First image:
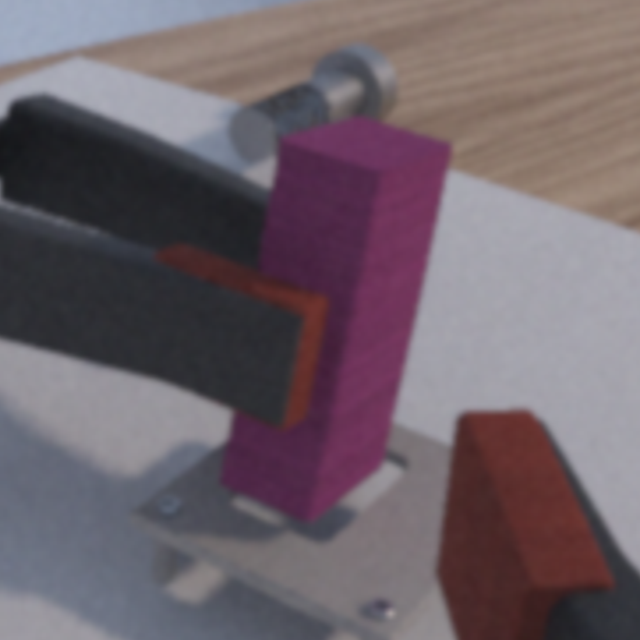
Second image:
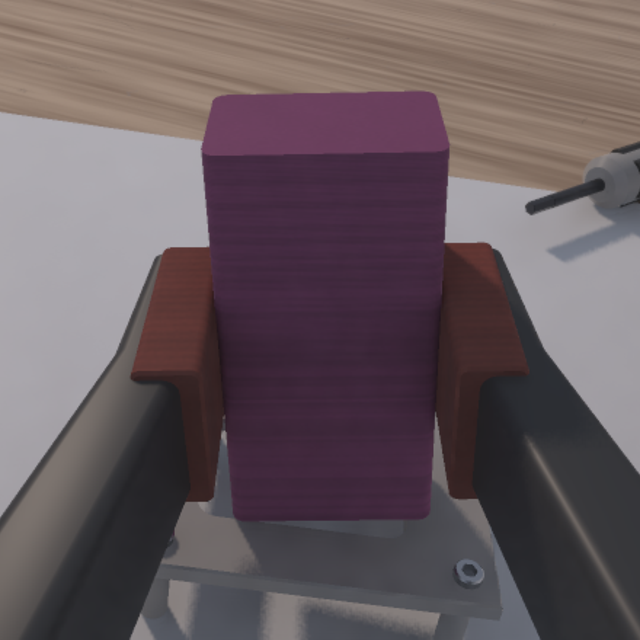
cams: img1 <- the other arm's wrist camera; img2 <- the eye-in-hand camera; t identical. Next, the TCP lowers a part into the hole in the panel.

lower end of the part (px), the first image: (303, 474)
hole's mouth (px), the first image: (321, 479)
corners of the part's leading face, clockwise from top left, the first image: (214, 482), (298, 429), (385, 465), (308, 524)
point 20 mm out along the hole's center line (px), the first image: (331, 398)
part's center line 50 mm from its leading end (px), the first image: (350, 245)
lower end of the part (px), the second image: (330, 474)
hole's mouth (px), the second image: (305, 474)
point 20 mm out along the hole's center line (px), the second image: (319, 393)
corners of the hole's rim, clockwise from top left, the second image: (212, 416), (402, 440), (408, 540), (194, 513)
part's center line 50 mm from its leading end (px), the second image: (326, 242)
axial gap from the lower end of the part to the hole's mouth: 3 mm
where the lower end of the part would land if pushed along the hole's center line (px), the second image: (328, 486)
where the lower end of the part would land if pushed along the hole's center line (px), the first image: (301, 485)
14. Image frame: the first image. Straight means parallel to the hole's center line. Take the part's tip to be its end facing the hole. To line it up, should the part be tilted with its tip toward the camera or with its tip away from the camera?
Tilt it 8° with its tip away from the camera.
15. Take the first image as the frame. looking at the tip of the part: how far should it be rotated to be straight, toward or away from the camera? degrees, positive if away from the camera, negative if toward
+8°
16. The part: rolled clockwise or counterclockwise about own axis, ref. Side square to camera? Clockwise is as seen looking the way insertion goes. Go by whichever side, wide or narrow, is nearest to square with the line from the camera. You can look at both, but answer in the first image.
clockwise
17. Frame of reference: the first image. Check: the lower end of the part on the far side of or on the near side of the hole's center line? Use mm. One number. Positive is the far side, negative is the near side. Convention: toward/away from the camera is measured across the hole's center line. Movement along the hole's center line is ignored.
-3
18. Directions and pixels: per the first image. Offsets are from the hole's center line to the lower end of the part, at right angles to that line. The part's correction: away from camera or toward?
Away from the camera.
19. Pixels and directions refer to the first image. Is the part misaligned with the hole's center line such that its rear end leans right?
yes
